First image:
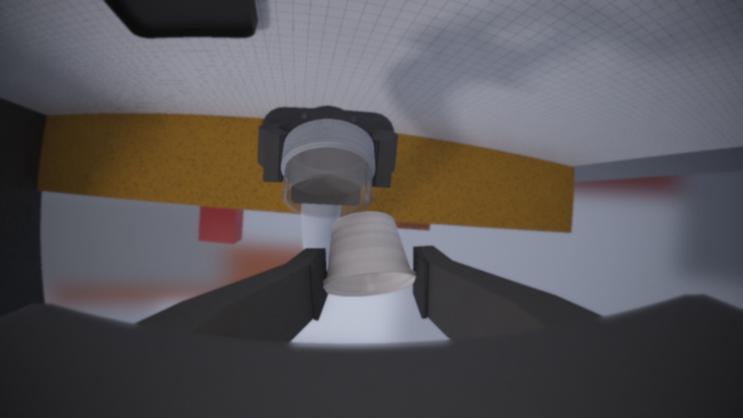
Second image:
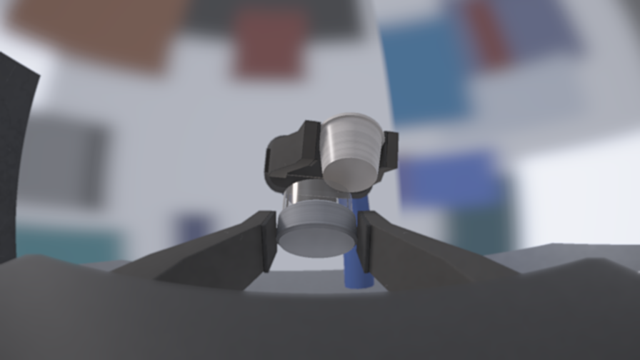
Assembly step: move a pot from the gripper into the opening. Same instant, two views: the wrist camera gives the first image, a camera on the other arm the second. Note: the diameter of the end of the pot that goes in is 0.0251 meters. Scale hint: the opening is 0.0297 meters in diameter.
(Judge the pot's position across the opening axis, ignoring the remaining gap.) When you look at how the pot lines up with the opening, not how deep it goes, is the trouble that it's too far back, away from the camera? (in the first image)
Yes
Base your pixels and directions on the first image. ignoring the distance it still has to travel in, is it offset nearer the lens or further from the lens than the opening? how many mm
further from the lens, 14.4 mm
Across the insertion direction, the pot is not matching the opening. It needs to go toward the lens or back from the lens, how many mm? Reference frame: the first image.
Toward the lens, 14.4 mm.
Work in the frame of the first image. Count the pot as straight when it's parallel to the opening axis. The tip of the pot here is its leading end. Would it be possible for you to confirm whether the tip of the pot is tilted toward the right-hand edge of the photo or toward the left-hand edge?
It is tilted toward the left-hand edge.
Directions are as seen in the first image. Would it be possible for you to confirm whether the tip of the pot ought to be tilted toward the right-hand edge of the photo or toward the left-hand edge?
It ought to be tilted toward the right-hand edge.
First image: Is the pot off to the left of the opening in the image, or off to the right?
It's off to the right.
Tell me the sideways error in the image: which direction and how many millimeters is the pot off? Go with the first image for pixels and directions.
Right, 13.8 mm
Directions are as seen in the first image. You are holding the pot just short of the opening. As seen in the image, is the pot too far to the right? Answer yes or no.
Yes
